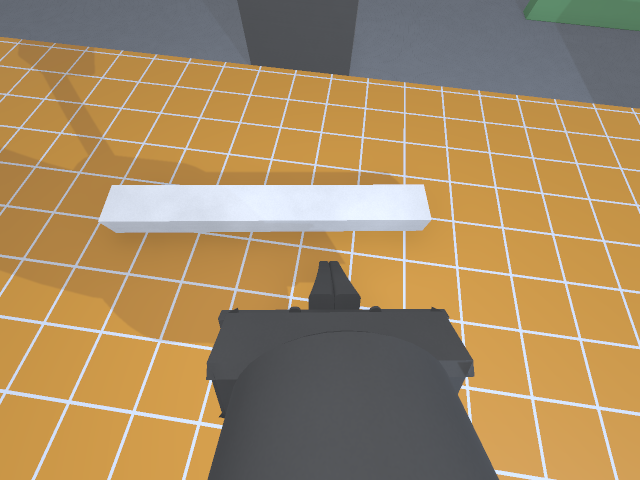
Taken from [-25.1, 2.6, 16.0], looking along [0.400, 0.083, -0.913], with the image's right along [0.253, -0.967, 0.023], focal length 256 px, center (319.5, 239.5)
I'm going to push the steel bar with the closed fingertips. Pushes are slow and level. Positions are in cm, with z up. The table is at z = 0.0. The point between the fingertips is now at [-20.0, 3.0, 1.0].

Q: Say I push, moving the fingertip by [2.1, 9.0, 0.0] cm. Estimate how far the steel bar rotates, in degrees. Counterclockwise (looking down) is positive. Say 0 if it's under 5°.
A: -9

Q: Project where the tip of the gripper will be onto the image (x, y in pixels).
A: [206, 203]

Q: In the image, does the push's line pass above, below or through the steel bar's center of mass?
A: Below it
